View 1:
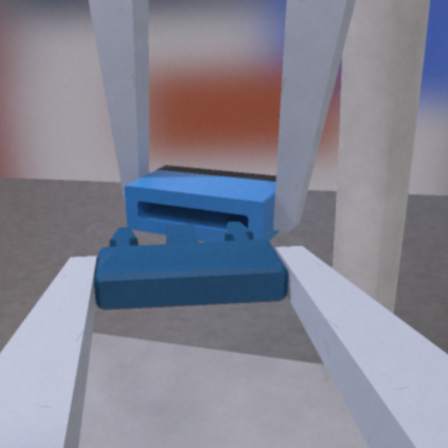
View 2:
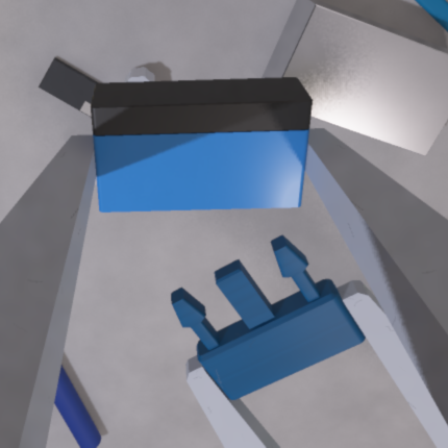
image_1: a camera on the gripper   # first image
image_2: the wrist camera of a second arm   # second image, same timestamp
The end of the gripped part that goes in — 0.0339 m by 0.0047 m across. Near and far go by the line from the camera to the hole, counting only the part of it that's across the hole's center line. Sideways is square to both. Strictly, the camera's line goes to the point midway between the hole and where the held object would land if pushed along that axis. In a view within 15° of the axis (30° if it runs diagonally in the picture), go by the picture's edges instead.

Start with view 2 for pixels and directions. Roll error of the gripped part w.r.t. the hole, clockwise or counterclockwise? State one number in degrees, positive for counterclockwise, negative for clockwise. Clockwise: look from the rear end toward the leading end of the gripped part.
0

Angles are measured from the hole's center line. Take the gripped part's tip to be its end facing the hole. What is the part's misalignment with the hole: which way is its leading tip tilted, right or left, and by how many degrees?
Left, 32 degrees

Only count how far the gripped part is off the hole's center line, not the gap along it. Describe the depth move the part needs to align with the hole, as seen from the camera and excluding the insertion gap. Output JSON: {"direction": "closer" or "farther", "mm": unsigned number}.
{"direction": "farther", "mm": 2.3}

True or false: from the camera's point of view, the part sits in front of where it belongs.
True

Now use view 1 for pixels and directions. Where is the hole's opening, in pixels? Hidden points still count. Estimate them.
(190, 216)

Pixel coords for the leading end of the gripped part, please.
(179, 233)

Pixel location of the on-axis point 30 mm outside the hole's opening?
(134, 256)

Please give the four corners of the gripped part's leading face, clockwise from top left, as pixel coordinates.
(117, 227), (240, 221), (240, 239), (118, 245)

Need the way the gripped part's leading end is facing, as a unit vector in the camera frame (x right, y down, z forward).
[-0.02, -0.40, 0.92]

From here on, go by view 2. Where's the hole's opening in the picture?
(197, 193)

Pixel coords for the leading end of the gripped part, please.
(226, 269)

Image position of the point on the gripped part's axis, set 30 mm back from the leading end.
(287, 353)

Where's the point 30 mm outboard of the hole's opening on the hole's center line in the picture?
(196, 298)

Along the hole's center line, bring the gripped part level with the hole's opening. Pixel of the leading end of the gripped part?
(229, 199)

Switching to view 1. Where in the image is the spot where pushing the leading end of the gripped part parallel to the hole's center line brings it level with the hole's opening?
(211, 209)

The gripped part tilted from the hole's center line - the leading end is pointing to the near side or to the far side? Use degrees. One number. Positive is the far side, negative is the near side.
+27

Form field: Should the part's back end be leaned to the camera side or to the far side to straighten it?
The back end should be leaned 27° to the far side.
